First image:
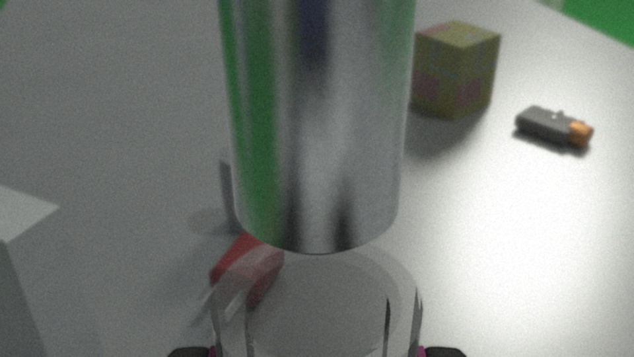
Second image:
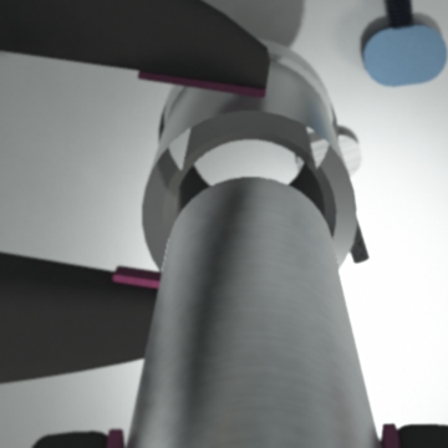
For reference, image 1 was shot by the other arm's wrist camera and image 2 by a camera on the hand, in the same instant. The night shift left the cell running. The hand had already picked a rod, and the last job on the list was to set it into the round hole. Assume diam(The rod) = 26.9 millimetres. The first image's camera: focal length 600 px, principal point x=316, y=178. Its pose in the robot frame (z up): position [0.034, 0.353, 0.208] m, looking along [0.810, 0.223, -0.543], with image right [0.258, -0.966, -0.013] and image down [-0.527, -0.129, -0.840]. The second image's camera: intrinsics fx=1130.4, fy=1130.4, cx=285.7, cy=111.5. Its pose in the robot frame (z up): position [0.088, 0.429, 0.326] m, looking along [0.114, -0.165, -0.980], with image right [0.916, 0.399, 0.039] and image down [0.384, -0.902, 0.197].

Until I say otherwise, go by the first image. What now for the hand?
It's lined up and straight, so slide it straight in.
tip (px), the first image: x=316, y=210
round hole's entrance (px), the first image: x=316, y=298
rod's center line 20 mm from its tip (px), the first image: x=316, y=101
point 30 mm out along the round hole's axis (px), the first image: x=316, y=160
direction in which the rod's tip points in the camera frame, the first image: [0.00, 0.84, 0.54]
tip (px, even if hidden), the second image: x=250, y=253
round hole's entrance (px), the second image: x=249, y=216
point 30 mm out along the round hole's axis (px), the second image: x=250, y=273
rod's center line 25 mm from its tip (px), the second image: x=251, y=311
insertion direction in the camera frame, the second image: [-0.04, -0.21, 0.98]
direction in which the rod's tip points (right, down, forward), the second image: [-0.04, -0.21, 0.98]
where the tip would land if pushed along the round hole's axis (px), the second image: x=249, y=216
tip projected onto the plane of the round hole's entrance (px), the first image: x=316, y=298
